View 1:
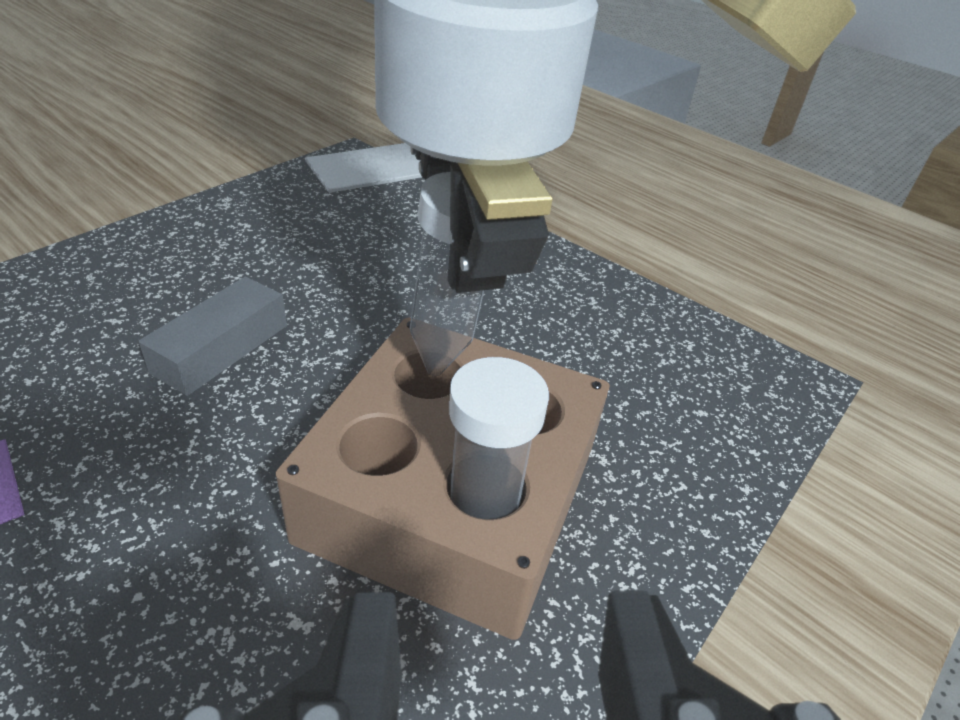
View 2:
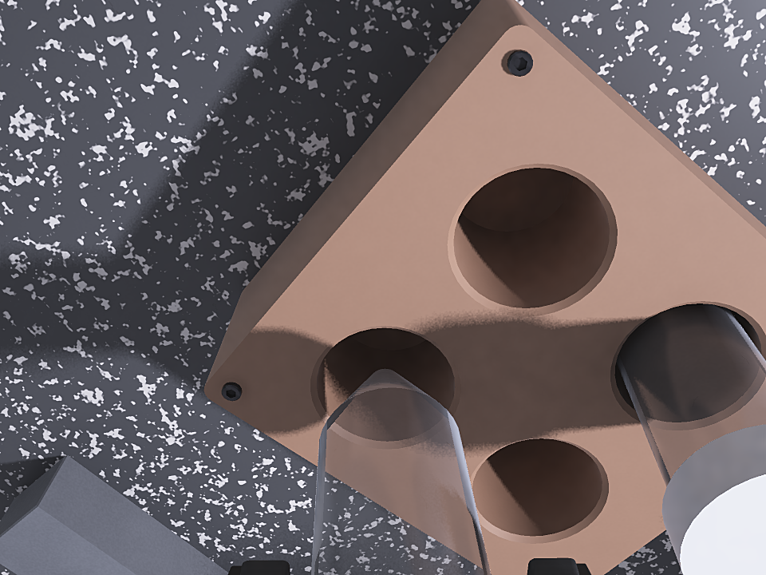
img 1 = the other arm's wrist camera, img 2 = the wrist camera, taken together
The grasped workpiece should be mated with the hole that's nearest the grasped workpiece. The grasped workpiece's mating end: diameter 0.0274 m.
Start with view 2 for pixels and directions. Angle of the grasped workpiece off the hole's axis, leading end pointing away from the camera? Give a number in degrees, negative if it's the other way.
5

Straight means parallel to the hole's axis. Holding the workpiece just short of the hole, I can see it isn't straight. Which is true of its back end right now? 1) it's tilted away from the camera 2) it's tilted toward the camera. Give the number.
2

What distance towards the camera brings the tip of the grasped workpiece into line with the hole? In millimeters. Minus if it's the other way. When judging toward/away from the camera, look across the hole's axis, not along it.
-2.6

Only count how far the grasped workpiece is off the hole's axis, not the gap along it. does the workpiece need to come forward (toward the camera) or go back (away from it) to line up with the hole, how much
back, 2.6 mm

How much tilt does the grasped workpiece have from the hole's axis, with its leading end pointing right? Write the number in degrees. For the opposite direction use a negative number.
-4
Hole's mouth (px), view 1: (429,372)
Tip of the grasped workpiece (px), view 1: (434,370)
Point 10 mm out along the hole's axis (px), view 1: (429,355)
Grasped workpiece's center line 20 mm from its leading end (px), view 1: (440,338)
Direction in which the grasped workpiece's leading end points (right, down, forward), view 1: [-0.17, 0.71, 0.69]
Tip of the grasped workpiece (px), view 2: (384,382)
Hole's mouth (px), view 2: (385,390)
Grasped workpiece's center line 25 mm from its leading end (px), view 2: (390,450)
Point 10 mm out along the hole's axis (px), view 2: (383,418)
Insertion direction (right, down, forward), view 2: [0.03, -0.48, 0.88]
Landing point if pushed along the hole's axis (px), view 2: (384,380)
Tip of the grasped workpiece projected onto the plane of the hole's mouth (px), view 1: (434,371)

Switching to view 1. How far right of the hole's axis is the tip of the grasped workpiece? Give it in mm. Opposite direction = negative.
2.4

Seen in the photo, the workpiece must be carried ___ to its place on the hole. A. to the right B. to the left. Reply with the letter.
B
